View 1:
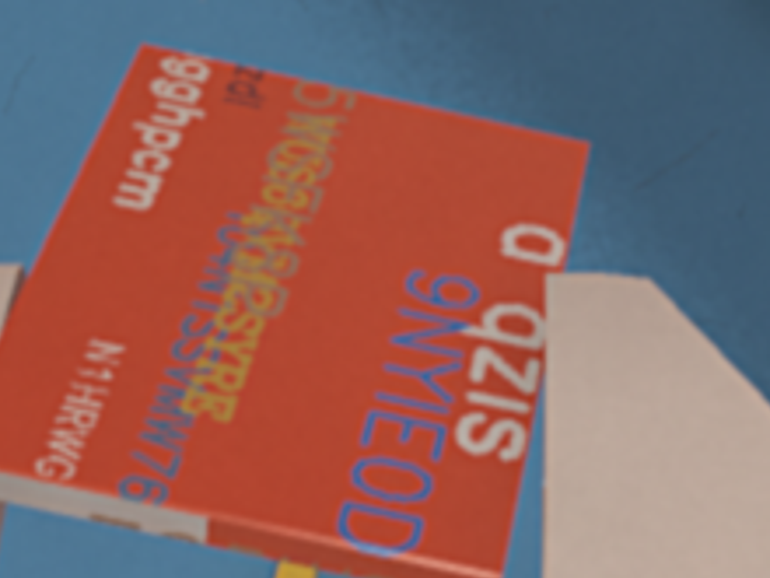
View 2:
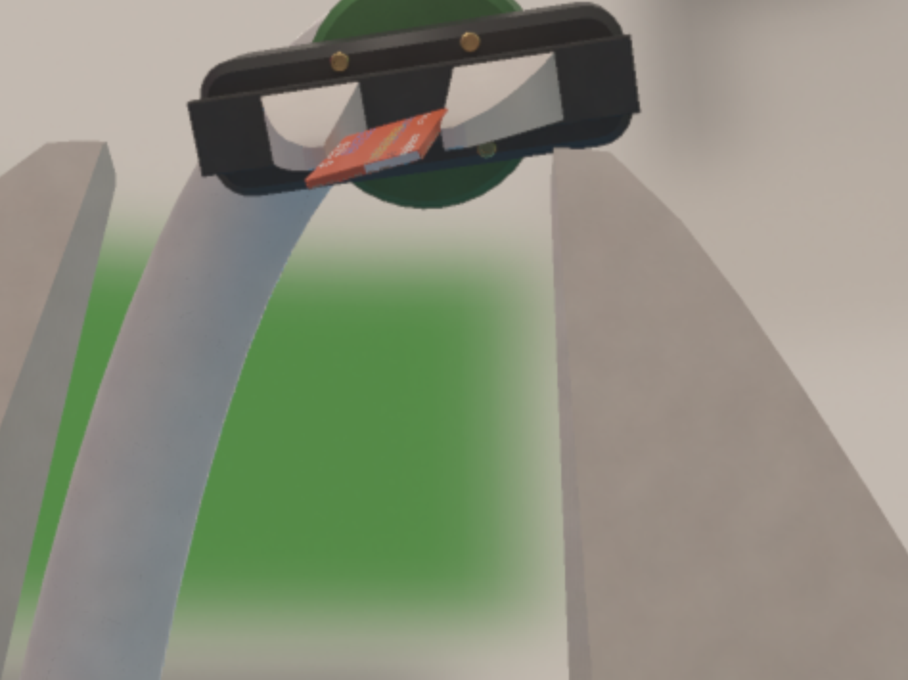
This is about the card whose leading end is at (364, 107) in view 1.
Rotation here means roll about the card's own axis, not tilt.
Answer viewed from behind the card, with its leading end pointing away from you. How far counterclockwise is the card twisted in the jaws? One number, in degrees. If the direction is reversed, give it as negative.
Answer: -9.0

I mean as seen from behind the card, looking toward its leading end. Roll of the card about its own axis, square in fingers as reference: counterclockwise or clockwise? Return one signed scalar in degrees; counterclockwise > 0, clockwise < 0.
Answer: -9.0

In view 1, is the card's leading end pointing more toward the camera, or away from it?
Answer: away
